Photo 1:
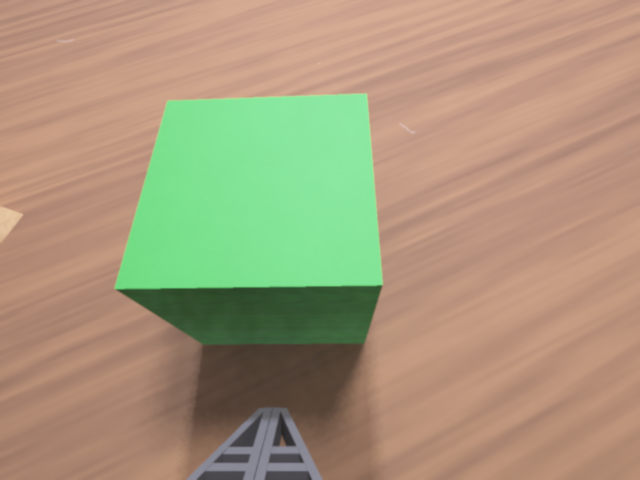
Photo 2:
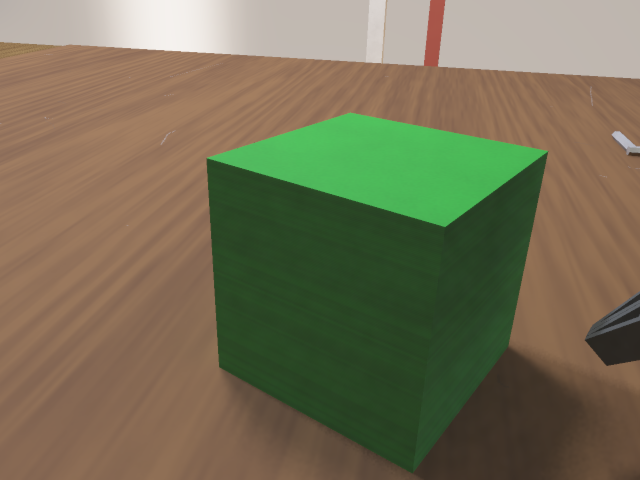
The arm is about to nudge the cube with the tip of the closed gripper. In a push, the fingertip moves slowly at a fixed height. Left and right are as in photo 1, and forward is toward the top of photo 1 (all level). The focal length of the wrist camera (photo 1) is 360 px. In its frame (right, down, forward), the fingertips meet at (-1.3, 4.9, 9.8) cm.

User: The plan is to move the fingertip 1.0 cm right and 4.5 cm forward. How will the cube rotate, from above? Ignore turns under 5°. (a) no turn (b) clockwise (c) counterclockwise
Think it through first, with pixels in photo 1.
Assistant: The push goes from (273, 419) to (313, 266).
In photo 1, it goes mostly up.
The center of mass is at (275, 233).
The push's line passes right of the center of mass.
Pushing up, right of the center of mass, turns it counterclockwise.
Answer: c
